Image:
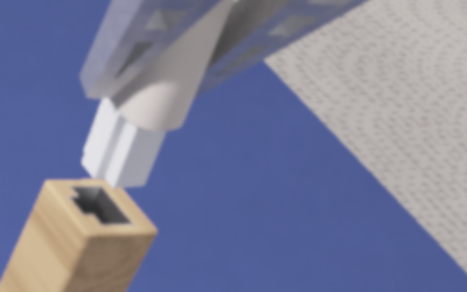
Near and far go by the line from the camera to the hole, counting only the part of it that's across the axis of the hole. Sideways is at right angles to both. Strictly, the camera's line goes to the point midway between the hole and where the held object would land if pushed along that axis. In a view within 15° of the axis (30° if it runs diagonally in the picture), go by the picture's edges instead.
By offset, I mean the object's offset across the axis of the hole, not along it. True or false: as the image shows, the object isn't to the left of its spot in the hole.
False

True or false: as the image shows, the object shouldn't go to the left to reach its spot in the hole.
True

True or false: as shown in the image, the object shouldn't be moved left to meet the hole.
True

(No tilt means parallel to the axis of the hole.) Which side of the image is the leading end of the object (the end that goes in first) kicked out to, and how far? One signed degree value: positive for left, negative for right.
-4°

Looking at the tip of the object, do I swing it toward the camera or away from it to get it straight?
Toward
